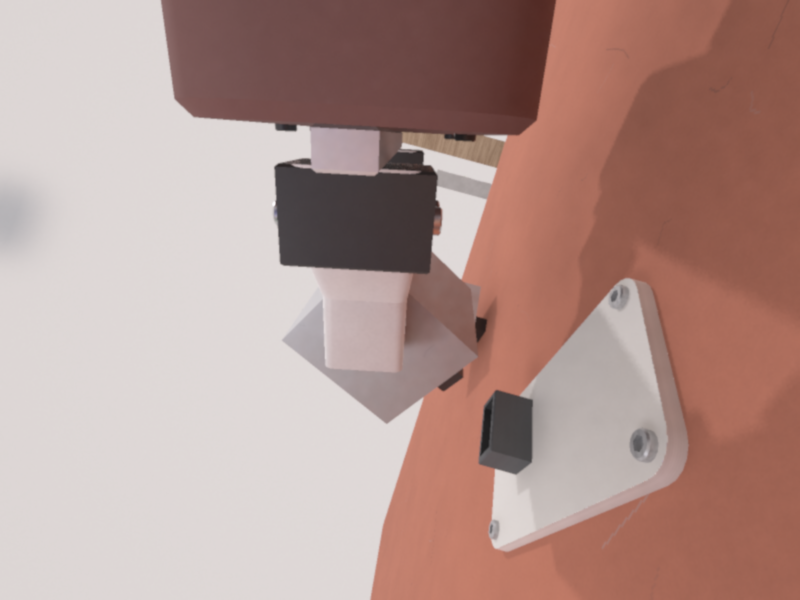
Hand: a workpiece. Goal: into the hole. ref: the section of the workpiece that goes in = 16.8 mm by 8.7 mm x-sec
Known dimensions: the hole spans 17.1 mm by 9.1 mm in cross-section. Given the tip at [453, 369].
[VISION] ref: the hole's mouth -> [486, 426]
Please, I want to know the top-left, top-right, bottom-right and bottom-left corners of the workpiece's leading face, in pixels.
[444, 362], [462, 349], [463, 377], [444, 391]

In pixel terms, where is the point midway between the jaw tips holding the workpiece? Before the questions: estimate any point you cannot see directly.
[375, 313]

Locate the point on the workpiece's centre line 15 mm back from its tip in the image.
[421, 341]

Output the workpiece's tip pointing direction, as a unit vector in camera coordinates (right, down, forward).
[0.72, 0.65, 0.24]

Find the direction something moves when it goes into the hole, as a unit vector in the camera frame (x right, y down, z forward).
[0.96, 0.27, -0.02]

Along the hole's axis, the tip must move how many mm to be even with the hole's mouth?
14 mm

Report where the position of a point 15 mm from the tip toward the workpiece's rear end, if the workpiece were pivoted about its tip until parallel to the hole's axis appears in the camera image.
[410, 357]

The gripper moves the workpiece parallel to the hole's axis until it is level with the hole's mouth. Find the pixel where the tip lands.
[495, 381]

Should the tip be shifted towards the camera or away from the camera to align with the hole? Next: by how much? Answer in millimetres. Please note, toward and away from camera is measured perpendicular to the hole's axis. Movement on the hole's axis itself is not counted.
1 mm towards

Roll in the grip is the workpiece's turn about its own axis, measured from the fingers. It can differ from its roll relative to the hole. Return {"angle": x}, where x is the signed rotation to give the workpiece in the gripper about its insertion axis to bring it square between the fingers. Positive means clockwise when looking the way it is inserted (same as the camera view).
{"angle": -7}

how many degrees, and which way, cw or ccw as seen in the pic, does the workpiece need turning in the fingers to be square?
7° ccw

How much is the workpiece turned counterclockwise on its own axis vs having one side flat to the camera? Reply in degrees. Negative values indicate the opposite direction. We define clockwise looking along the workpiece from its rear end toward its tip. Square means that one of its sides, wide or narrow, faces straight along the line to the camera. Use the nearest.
-26

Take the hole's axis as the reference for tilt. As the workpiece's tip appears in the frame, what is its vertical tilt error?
Tip tilted down

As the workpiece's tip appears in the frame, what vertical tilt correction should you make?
Tip tilted up

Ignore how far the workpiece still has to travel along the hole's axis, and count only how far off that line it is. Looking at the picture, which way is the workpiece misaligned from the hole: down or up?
Up

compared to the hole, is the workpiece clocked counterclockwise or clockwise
counterclockwise

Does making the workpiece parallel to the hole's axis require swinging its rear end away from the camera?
Yes

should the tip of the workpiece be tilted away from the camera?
no
